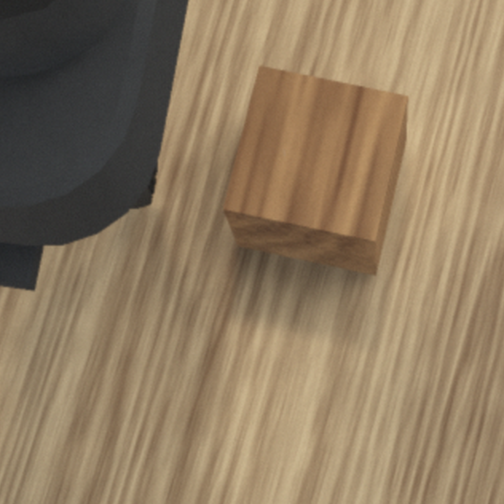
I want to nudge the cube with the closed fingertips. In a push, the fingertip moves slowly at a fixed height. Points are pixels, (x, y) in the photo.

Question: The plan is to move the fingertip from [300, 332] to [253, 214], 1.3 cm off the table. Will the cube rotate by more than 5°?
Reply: Yes
